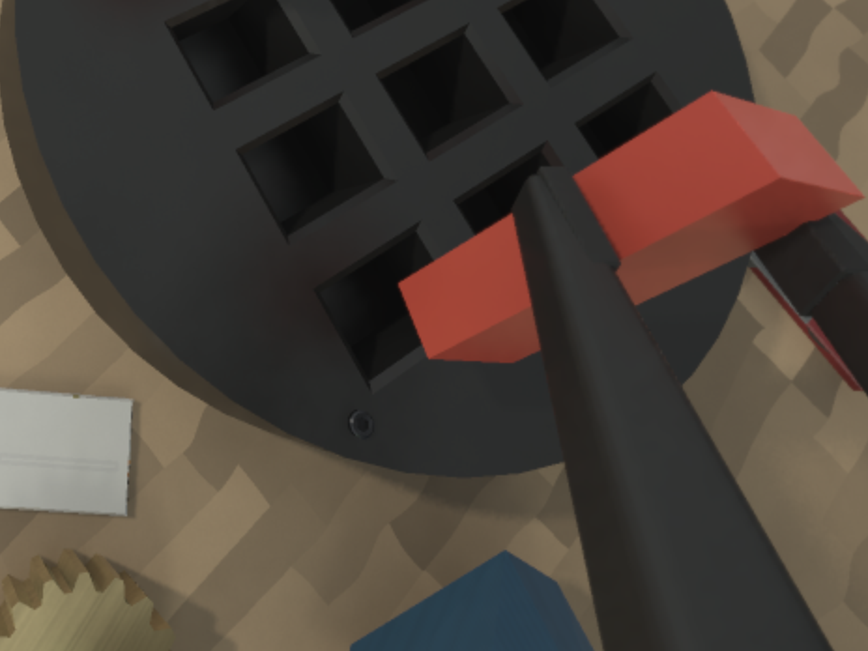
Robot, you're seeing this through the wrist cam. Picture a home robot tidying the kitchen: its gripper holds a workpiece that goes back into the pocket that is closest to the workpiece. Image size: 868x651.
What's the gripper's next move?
Tilt the workpiece's tail end 22 deg toward the bottom of the picture and 18 deg to the near side, pivoting on its tip. Roll it 28 deg counterclockwise, as seen from its tail end. Move the workpiece 4.3 mm toward the top of the picture. Then push it straight in.
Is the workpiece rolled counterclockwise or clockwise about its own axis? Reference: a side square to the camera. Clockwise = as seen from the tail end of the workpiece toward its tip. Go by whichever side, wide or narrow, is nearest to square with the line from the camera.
Clockwise
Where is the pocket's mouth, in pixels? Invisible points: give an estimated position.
(398, 303)
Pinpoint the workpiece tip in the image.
(454, 323)
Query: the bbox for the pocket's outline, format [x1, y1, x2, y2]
[323, 230, 470, 382]
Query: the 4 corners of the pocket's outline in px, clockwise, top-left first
(323, 292), (420, 230), (470, 313), (373, 382)
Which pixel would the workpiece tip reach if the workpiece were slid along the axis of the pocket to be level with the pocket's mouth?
(397, 322)
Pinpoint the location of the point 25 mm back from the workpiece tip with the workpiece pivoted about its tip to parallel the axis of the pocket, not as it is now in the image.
(535, 325)
